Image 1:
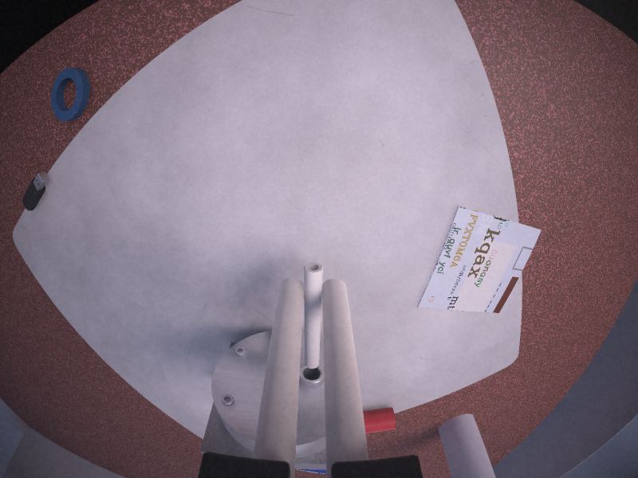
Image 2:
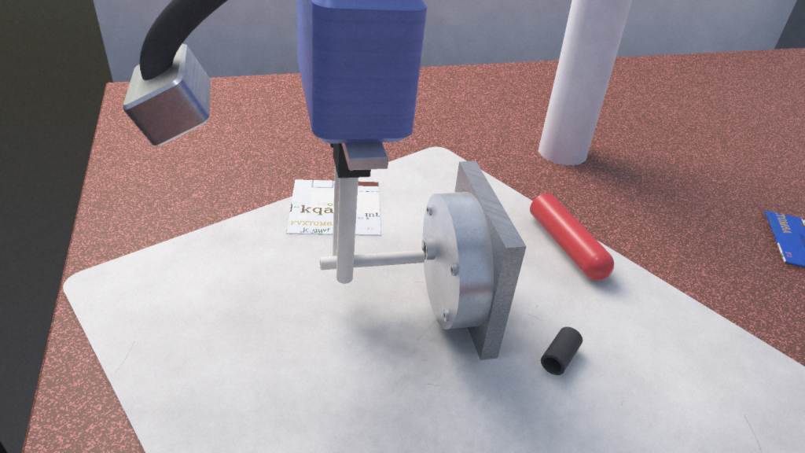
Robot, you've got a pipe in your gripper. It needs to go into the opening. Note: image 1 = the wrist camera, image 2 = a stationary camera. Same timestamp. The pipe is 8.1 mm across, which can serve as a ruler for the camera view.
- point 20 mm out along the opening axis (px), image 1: (312, 348)
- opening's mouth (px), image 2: (424, 248)

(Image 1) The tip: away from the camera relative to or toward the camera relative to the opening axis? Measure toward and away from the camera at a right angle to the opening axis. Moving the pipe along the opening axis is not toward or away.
away
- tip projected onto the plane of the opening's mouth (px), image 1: (311, 363)
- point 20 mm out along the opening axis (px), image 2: (393, 250)
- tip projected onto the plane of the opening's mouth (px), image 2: (423, 256)
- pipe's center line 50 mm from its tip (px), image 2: (345, 261)
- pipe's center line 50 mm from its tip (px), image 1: (312, 295)
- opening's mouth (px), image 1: (311, 372)

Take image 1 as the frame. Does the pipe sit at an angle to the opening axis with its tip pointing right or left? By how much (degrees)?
right, 1 degree

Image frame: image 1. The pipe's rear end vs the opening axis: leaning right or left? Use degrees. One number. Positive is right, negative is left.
-1
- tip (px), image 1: (311, 363)
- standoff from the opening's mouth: 0 mm
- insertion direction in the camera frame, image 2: [0.98, -0.06, 0.20]
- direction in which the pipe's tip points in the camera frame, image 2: [0.97, -0.06, 0.23]

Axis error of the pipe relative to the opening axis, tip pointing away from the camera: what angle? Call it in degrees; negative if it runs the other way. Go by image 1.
1

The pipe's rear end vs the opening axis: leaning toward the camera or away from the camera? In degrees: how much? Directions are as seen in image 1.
toward, 1 degree
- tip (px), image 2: (422, 256)
